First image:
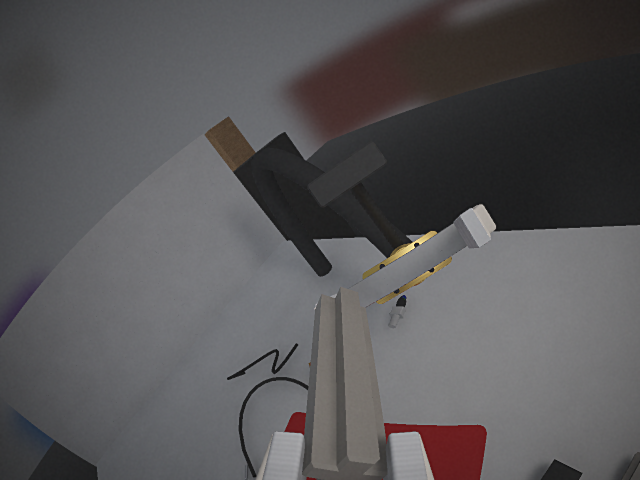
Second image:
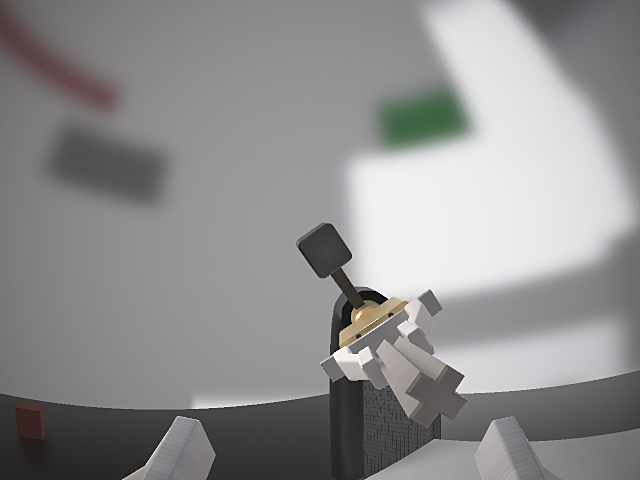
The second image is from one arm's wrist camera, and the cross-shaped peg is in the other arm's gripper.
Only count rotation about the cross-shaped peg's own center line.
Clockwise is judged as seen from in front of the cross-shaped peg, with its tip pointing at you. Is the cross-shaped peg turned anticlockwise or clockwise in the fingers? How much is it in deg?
anticlockwise, 22 deg
